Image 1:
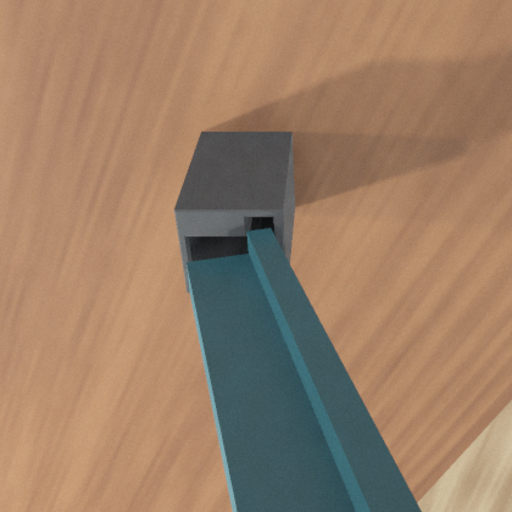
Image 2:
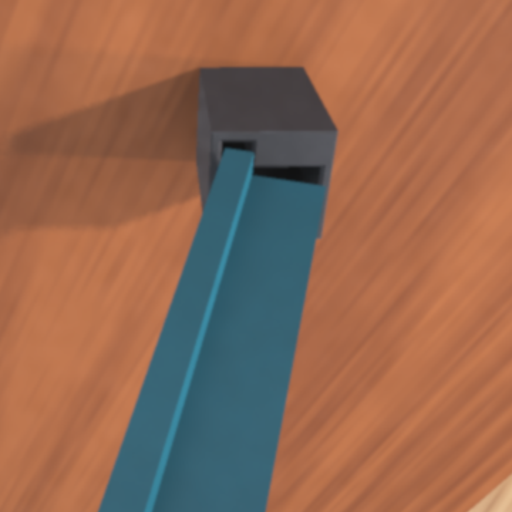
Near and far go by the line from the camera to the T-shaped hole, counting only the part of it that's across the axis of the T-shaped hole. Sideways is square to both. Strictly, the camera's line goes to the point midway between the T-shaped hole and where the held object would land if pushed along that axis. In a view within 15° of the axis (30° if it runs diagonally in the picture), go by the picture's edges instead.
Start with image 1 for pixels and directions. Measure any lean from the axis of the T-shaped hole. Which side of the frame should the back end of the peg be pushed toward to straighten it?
Left
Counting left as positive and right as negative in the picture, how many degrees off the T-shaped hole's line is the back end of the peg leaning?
-12°
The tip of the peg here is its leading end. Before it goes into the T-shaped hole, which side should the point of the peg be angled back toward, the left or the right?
It should be angled back toward the right.
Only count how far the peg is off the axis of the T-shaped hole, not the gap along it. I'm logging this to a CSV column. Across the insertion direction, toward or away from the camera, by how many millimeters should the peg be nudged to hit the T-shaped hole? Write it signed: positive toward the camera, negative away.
2
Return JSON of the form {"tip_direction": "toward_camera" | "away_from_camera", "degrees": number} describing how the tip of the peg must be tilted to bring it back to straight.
{"tip_direction": "toward_camera", "degrees": 16}
